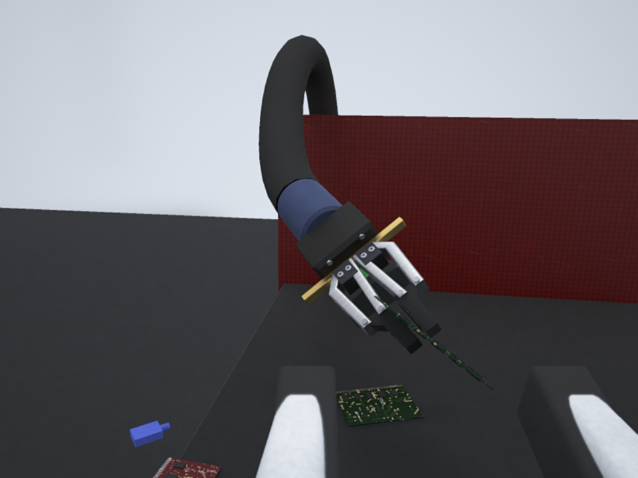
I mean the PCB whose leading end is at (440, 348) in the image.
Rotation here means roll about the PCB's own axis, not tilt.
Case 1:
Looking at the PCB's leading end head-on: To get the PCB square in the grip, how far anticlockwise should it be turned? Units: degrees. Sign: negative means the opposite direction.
-13

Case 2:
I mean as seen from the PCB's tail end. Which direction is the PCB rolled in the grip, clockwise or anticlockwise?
Clockwise

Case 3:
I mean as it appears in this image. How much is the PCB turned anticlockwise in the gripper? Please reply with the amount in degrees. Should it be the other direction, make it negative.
13

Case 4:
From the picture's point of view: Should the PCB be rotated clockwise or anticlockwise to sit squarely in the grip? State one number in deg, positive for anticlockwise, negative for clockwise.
-13
